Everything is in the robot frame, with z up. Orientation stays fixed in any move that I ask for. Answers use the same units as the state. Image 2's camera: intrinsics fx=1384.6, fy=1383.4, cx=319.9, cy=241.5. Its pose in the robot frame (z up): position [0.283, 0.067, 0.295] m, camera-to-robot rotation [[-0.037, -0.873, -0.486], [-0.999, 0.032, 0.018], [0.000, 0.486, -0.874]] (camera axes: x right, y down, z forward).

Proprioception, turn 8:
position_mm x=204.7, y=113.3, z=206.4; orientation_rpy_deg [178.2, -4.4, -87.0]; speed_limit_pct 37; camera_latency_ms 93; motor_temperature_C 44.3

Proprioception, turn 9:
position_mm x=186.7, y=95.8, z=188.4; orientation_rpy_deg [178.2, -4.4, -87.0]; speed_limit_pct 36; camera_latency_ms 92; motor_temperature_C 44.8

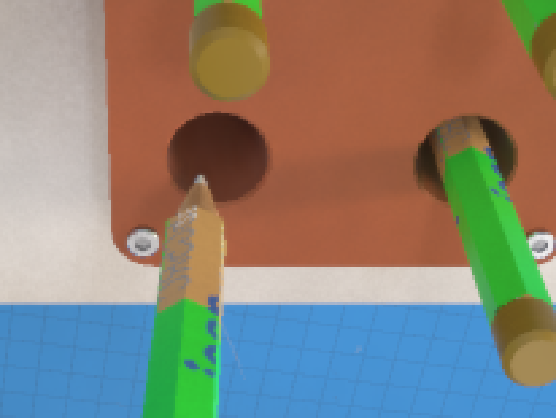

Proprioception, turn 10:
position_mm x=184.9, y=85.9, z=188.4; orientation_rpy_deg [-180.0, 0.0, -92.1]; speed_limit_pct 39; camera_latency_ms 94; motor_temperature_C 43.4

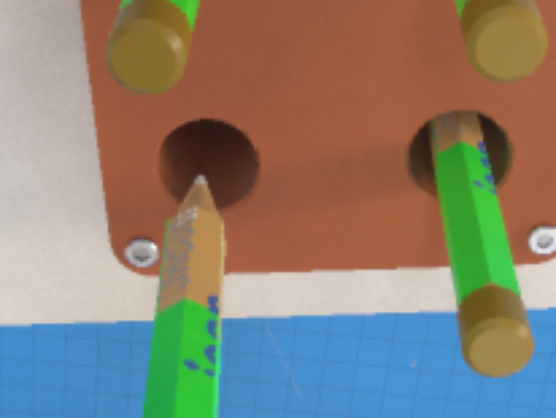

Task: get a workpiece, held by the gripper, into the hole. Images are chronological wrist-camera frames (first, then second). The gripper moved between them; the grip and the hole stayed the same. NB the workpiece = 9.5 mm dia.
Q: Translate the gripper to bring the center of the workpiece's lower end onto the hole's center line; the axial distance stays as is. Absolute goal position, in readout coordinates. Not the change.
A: x=180.6, y=86.0, z=188.4

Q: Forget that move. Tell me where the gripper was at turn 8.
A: x=204.7, y=113.3, z=206.4
